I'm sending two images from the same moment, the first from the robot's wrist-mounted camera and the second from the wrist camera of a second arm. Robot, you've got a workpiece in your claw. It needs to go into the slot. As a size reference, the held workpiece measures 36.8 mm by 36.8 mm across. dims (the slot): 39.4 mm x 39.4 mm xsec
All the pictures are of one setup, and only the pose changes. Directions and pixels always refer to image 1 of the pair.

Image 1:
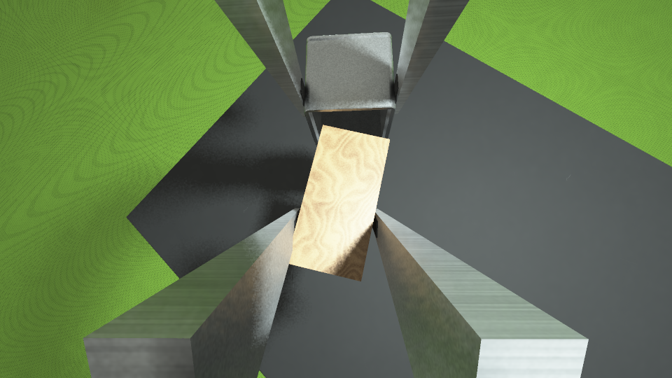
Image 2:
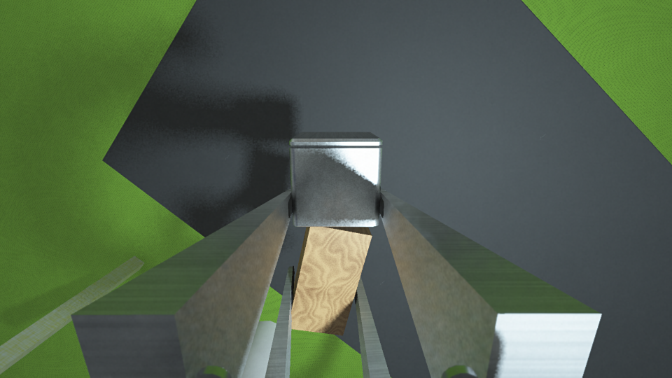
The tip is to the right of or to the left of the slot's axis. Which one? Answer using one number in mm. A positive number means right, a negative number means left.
2.2

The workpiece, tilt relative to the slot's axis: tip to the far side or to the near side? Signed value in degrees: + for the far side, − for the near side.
0

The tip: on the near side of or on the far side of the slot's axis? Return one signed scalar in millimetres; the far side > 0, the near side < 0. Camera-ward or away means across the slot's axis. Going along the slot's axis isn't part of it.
6.7
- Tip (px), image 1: [354, 145]
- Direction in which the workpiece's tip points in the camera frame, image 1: [0.23, -0.95, 0.23]
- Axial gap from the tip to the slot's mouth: 6.9 mm

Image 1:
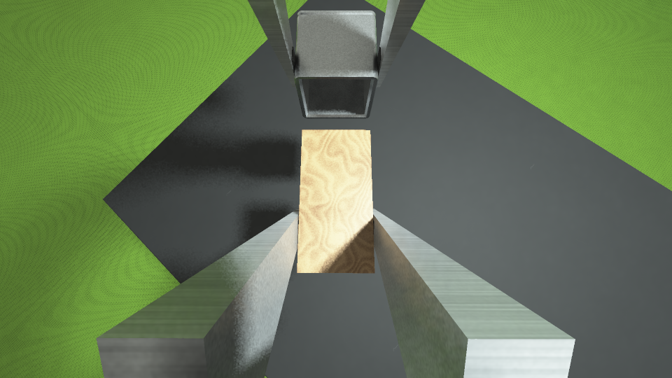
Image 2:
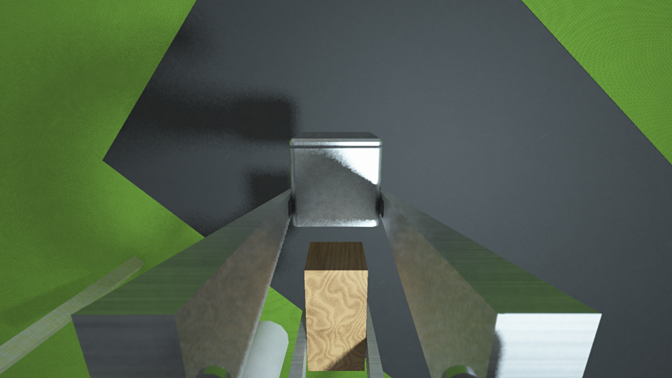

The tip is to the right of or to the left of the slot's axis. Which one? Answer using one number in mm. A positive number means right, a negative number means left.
0.0

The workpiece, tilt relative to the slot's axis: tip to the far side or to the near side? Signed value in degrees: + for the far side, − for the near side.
0

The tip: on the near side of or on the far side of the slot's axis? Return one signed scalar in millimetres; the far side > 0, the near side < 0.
0.0
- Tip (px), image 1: [336, 143]
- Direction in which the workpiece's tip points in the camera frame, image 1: [0.00, -0.97, 0.25]
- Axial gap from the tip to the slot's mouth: 29.5 mm
